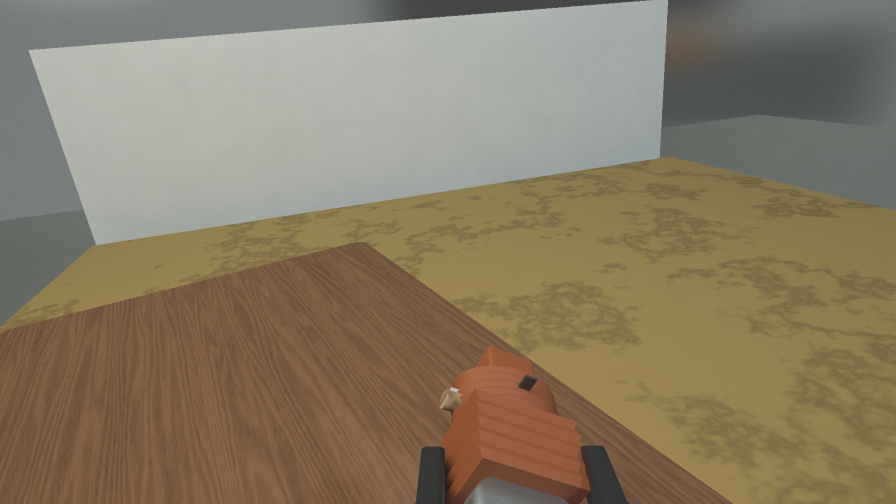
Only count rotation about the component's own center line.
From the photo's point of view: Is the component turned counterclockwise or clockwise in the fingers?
clockwise
